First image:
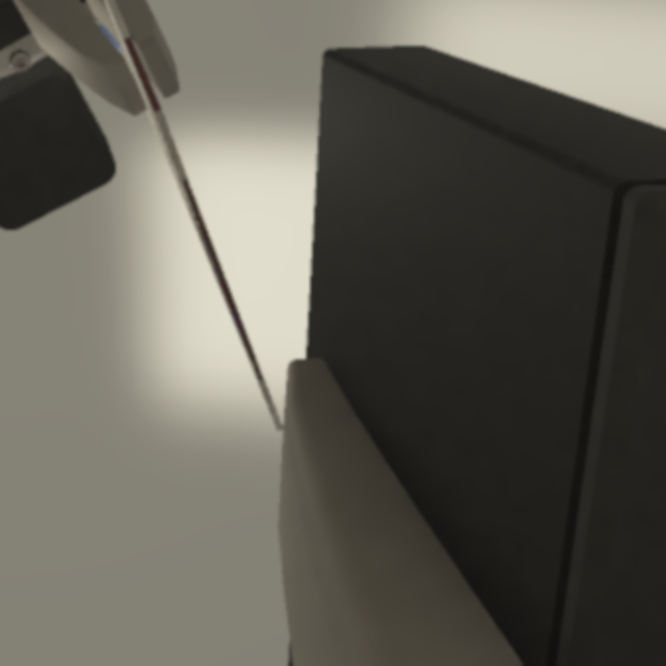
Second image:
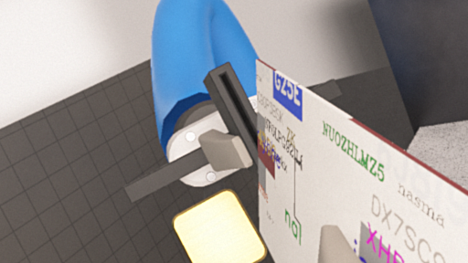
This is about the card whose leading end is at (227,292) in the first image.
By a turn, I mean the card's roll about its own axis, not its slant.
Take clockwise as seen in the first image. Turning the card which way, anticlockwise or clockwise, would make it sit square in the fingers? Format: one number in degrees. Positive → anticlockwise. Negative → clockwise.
5
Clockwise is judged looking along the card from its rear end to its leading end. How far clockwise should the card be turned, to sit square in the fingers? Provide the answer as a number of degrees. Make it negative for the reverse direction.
5
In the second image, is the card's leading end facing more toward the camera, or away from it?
away
